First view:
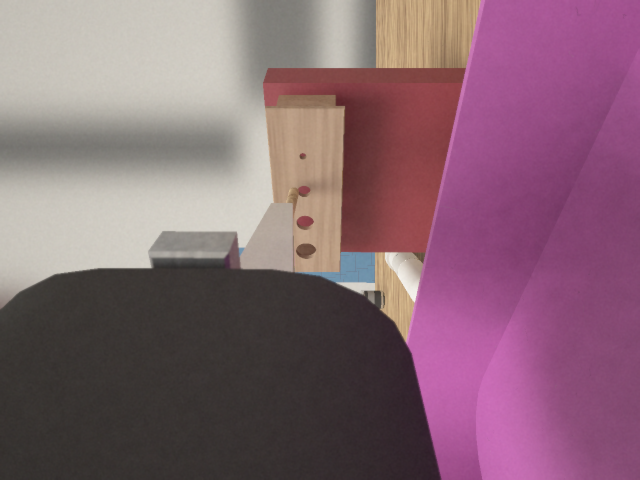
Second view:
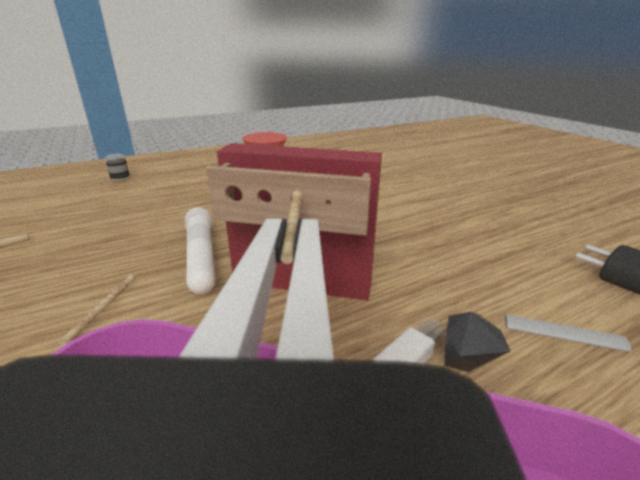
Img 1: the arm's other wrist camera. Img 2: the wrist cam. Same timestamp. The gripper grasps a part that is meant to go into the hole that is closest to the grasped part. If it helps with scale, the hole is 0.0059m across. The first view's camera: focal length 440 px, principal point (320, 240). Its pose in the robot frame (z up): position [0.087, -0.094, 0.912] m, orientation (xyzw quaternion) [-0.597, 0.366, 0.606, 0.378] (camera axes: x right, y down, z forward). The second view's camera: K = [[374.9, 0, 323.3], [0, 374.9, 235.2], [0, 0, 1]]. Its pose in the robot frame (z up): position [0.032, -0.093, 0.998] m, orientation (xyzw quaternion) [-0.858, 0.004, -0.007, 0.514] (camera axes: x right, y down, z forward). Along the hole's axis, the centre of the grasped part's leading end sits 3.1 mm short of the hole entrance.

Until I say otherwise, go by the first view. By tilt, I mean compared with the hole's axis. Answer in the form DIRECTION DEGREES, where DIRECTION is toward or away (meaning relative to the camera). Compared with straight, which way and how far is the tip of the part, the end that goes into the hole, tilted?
away 12

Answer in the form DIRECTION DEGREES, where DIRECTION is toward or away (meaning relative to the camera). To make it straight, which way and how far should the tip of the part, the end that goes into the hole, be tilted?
toward 12

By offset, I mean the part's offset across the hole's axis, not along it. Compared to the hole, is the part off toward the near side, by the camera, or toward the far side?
Toward the near side, 1.1 mm.

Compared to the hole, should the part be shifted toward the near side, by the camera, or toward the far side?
Toward the far side, 1.1 mm.

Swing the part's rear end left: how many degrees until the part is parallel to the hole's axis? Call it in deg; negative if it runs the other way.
-2
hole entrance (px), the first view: (304, 191)
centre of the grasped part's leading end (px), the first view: (294, 192)
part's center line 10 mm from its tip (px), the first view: (291, 200)
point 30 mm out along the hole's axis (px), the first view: (300, 234)
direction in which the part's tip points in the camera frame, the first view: [0.03, -0.45, 0.89]
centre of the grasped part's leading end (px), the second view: (297, 194)
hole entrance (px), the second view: (295, 199)
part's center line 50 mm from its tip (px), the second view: (289, 242)
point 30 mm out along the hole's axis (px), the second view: (277, 225)
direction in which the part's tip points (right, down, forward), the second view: [-0.01, -0.46, 0.89]
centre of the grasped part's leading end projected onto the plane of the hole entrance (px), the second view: (298, 192)
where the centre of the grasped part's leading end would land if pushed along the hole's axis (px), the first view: (294, 188)
